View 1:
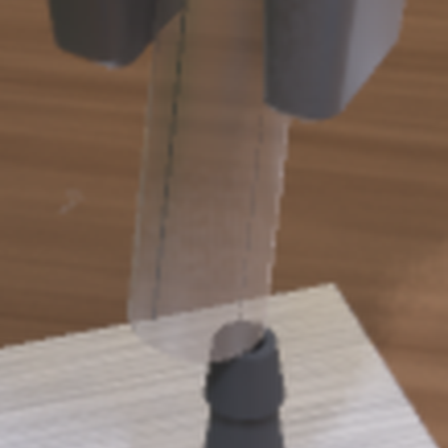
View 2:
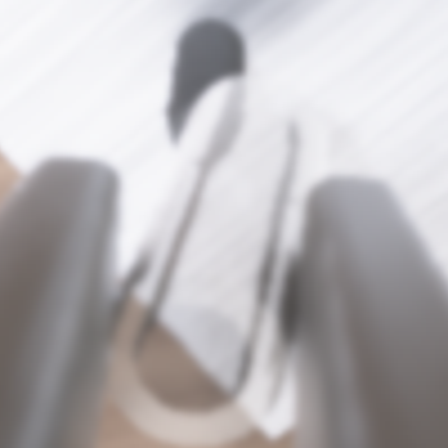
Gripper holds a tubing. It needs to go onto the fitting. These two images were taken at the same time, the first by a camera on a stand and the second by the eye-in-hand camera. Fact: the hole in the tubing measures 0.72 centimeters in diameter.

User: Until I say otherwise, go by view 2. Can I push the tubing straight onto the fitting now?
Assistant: No. Swing the tubing's back end 5° right, pivoting on its leading end. Shift the tubing 4 mm left. Then slide it straight on.

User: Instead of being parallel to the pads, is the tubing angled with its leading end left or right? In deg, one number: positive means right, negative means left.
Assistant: 5
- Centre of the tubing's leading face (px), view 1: x=196, y=319
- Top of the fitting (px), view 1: x=244, y=340
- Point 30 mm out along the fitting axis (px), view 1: x=246, y=35
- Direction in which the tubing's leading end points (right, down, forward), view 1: [-0.02, 0.86, 0.50]
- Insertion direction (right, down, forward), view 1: [0.06, 0.89, 0.46]
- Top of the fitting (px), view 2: x=202, y=135
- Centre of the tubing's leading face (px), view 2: x=256, y=141
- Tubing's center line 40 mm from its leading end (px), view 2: x=192, y=358
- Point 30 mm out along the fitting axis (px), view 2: x=188, y=286
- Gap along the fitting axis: 1 mm
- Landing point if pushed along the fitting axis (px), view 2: x=256, y=139
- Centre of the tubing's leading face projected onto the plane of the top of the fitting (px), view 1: x=196, y=325

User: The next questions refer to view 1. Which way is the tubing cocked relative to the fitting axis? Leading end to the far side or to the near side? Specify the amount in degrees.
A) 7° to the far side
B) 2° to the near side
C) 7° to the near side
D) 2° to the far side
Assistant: D
